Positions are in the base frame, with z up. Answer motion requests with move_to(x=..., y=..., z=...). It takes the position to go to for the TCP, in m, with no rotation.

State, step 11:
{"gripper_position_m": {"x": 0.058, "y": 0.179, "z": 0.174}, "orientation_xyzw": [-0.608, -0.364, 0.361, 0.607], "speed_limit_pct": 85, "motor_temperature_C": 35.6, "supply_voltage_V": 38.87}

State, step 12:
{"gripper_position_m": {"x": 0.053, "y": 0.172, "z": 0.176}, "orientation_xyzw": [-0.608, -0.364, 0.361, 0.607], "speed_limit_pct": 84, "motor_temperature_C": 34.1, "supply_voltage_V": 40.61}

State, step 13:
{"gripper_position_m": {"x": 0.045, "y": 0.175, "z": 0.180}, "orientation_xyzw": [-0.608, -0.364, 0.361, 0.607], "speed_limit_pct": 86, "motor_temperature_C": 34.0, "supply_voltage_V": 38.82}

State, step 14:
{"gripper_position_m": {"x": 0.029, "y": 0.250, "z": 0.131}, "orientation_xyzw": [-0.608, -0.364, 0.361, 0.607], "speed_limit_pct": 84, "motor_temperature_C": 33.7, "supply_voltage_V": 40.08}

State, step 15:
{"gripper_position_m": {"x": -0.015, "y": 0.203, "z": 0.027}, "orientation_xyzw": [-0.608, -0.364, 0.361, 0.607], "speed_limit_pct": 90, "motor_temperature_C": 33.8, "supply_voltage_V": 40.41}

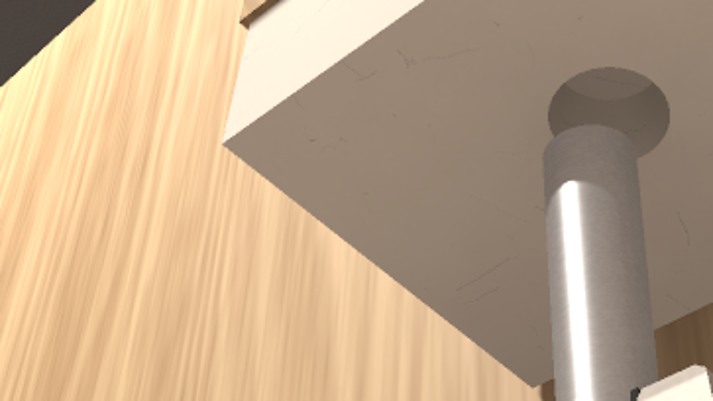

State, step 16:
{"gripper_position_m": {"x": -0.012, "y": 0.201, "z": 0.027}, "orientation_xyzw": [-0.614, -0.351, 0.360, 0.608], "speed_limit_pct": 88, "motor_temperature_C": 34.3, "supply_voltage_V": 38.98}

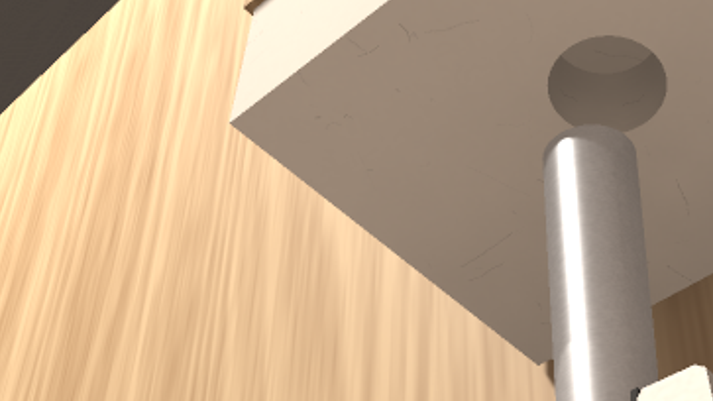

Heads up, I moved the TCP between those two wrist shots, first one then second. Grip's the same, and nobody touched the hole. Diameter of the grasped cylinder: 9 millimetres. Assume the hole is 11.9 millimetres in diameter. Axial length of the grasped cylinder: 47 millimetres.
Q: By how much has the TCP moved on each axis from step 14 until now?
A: {"x": -0.041, "y": -0.049, "z": -0.104}
